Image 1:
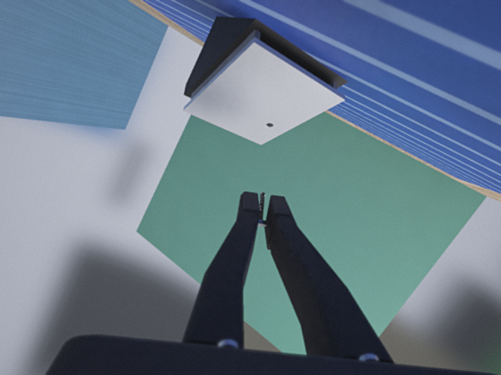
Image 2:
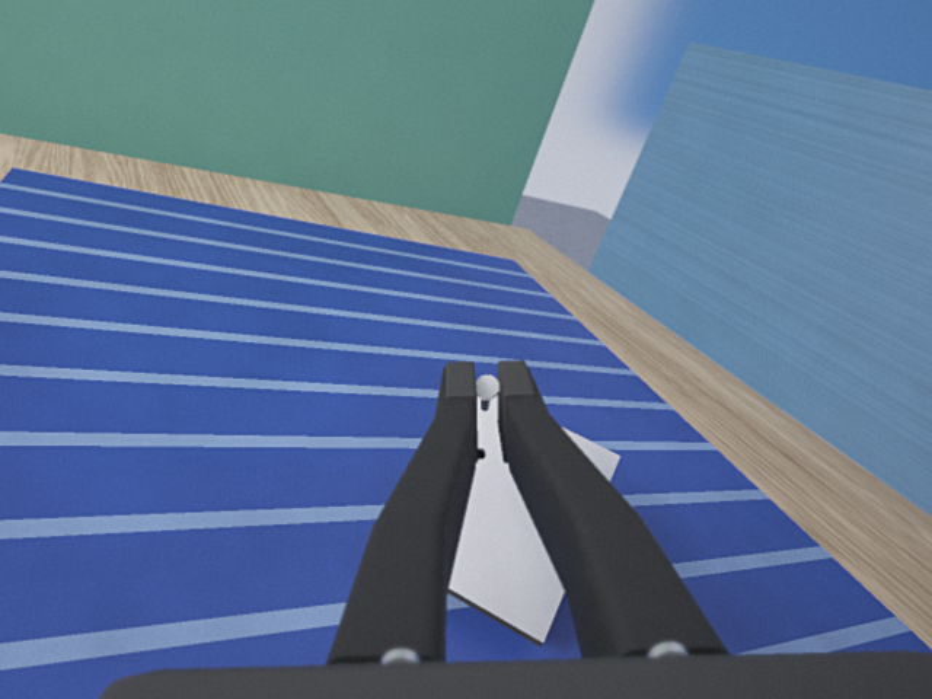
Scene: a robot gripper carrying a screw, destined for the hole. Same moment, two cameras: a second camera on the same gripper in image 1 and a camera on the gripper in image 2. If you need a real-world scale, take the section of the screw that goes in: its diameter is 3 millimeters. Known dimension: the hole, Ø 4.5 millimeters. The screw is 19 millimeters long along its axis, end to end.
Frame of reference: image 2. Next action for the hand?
Shift the screw 0.0039 m toward the bottom of the picture. Then push it straight in.
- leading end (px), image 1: (262, 192)
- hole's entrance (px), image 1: (269, 125)
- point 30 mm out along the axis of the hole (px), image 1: (266, 169)
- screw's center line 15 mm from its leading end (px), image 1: (260, 217)
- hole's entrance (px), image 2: (480, 453)
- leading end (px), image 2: (484, 407)
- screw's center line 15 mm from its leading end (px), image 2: (486, 391)
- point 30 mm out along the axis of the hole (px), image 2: (483, 431)
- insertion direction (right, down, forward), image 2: [0.01, 0.45, 0.89]
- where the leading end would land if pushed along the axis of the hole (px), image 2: (480, 443)
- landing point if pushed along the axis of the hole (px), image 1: (268, 128)
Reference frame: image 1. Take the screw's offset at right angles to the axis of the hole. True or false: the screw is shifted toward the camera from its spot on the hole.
False
